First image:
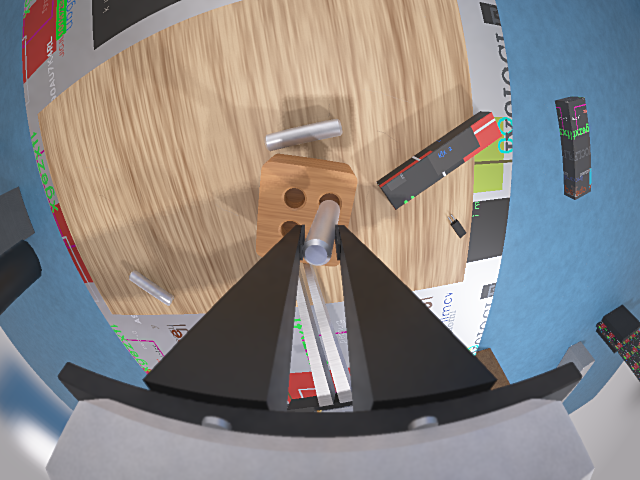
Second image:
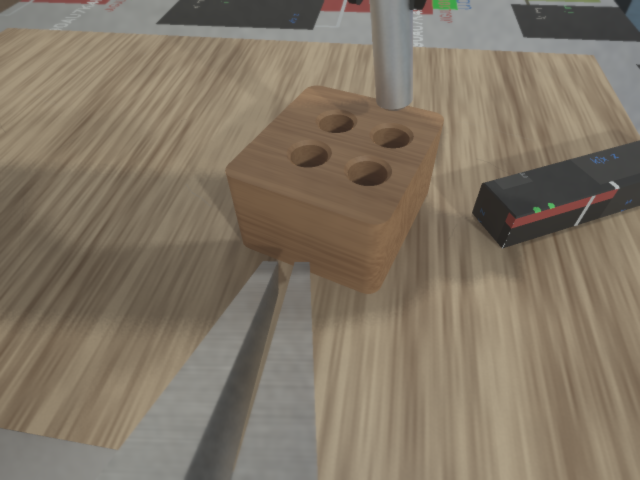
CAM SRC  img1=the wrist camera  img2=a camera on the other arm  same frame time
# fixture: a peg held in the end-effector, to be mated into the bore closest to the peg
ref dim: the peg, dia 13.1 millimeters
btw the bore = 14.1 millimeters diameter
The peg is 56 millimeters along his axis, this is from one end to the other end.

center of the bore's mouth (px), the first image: (329, 204)
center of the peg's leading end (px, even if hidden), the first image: (329, 209)
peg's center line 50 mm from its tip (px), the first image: (318, 247)
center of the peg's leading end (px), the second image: (394, 104)
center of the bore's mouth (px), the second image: (391, 135)
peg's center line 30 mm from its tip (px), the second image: (391, 16)
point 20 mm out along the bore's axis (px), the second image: (397, 86)
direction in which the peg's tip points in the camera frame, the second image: [0.16, 0.68, 0.71]
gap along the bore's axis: 12.6 mm
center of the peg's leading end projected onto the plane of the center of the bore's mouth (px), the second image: (391, 133)
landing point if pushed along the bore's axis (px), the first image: (328, 202)
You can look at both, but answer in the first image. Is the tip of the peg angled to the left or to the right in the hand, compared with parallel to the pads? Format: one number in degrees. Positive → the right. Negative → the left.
8
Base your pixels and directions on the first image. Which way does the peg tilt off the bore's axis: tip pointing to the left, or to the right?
right
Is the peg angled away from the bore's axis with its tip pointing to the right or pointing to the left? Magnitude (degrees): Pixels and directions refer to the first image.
right, 8 degrees
